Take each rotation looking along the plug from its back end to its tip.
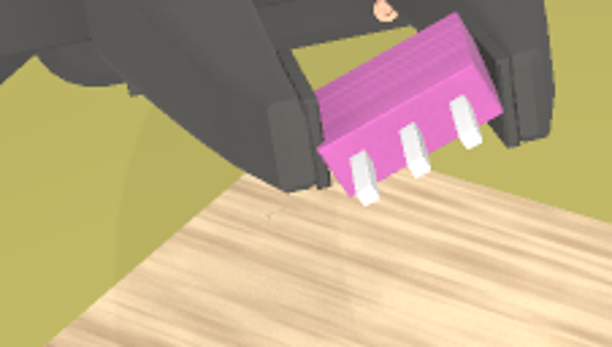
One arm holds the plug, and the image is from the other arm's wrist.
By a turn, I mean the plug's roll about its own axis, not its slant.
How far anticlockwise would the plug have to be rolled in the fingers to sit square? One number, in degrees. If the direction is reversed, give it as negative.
+23
